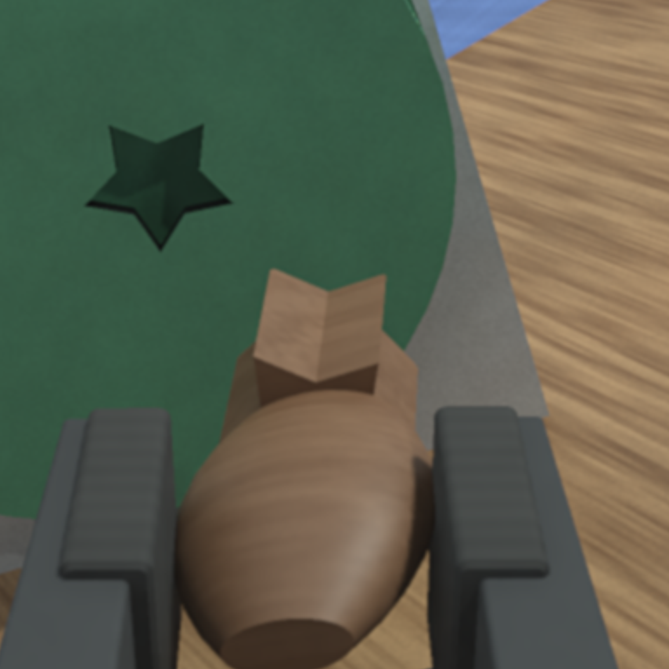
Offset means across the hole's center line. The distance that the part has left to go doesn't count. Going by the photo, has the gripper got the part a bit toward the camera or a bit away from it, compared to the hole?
A bit toward the camera, 5 mm.
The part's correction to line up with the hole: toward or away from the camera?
Away
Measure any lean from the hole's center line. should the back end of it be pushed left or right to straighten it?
right
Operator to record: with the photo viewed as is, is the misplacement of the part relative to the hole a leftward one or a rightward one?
Rightward
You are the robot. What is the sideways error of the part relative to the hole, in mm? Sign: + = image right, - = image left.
+19 mm
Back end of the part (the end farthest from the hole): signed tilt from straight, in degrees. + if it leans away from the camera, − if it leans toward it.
3°
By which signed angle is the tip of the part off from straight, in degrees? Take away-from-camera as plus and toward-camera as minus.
-3°
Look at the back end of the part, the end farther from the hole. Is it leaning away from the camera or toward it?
Away
